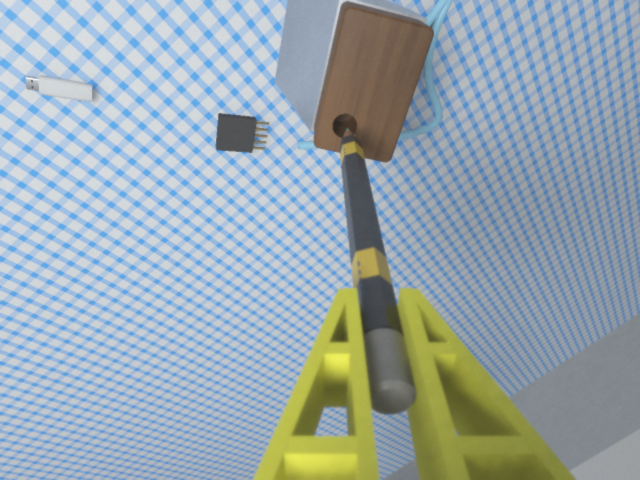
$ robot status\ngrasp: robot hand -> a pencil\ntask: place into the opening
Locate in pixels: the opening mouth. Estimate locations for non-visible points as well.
(344, 126)
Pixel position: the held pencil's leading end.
(347, 129)
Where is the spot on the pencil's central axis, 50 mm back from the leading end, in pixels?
(354, 174)
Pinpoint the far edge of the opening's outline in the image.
(346, 137)
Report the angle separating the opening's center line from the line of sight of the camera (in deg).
19 degrees
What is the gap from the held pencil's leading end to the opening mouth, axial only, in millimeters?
6.8 mm
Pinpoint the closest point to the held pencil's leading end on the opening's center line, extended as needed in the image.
(345, 130)
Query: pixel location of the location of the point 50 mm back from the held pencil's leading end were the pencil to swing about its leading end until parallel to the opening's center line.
(354, 174)
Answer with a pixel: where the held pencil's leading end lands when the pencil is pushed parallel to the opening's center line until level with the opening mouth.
(346, 124)
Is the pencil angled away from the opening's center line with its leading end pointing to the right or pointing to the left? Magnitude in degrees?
0 degrees
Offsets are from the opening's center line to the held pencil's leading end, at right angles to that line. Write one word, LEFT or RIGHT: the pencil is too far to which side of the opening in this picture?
RIGHT
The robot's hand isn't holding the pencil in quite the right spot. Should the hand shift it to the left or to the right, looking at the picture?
It should shift it to the left.
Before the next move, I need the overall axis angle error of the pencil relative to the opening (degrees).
0 degrees
